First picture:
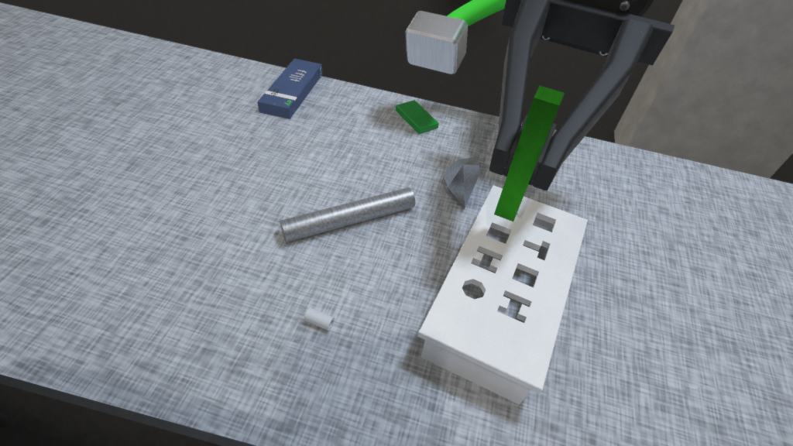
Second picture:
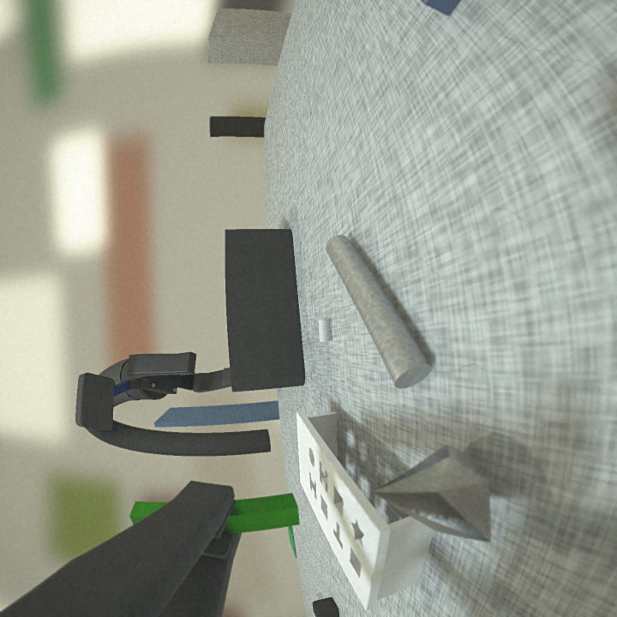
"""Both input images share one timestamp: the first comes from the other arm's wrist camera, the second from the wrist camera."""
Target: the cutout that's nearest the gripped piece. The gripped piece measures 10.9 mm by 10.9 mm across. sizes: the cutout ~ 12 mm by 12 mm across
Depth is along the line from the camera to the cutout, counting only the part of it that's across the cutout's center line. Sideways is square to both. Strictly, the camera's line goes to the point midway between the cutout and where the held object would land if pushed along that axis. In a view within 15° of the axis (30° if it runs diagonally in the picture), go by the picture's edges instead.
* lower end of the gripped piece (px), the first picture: (506, 211)
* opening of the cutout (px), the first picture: (498, 232)
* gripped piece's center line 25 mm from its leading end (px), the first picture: (519, 177)
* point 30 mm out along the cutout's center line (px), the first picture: (512, 195)
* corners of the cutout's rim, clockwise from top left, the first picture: (492, 222), (511, 229), (505, 243), (485, 235)
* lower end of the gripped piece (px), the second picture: (296, 508)
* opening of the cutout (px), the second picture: (338, 501)
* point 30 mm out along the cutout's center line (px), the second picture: (271, 514)
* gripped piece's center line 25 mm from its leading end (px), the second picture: (239, 516)
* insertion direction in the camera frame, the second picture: [0.96, -0.05, 0.26]
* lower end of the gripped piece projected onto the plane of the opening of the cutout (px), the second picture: (337, 500)
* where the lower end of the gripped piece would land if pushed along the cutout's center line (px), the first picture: (497, 234)
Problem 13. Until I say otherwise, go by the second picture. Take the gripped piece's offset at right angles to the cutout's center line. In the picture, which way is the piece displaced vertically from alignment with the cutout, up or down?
Up
